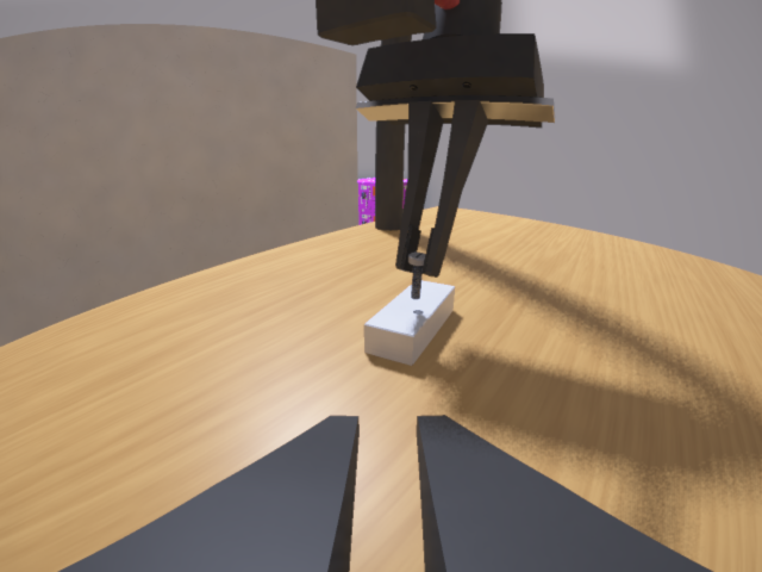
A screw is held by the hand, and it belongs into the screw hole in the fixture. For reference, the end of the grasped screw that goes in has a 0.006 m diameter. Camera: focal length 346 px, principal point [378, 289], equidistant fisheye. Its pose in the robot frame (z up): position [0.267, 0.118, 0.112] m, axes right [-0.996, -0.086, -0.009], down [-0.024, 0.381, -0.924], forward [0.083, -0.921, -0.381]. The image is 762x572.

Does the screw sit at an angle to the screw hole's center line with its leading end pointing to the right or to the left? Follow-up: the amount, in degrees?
Left, 2°
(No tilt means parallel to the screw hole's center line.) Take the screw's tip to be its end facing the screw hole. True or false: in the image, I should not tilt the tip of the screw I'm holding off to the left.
True
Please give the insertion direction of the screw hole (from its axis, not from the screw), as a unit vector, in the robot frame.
[0.00, 0.00, -1.00]
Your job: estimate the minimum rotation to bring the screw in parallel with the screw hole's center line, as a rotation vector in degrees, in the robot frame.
[5, 2, 0]
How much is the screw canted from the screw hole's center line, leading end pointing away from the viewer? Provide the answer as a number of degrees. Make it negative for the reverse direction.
5
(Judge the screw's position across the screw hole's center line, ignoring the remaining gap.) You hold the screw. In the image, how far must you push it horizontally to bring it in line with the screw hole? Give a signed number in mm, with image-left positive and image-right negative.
-2.1 mm
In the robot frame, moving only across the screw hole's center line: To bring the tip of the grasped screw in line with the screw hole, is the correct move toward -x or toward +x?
-x
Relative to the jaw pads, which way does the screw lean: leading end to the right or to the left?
Left
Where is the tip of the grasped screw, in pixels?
[415, 297]
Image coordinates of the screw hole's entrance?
[418, 312]
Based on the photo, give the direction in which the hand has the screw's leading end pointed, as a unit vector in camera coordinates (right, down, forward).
[-0.02, 0.88, 0.47]
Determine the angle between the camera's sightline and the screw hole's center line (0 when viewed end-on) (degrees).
64°
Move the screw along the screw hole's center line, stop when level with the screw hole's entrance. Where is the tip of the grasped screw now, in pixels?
[414, 311]
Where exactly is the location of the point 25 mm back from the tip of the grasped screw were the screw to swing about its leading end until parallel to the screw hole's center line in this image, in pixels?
[416, 257]
